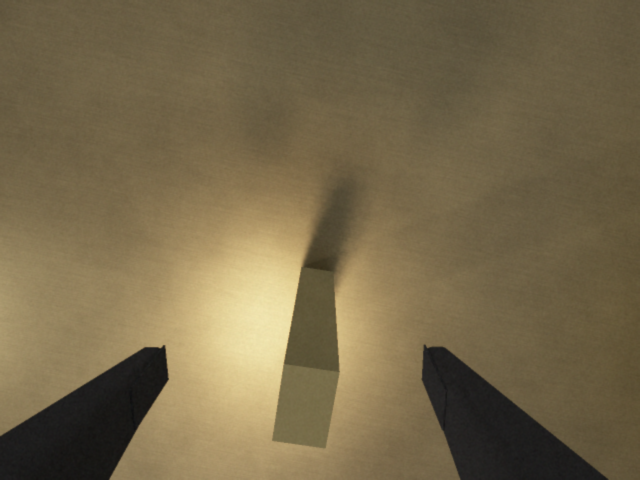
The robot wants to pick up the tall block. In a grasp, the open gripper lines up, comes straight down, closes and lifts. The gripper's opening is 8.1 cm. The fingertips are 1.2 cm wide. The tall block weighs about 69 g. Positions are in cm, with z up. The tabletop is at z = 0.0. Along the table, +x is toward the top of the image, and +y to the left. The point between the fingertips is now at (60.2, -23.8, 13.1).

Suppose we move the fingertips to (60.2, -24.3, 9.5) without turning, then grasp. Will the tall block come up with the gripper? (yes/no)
no

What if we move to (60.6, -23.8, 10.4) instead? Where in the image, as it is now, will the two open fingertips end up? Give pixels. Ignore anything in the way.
(191, 316) and (407, 316)

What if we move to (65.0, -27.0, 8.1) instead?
(282, 191) and (482, 190)

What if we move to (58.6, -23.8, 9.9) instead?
(199, 356) and (402, 356)

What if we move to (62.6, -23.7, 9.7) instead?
(191, 259) and (404, 258)
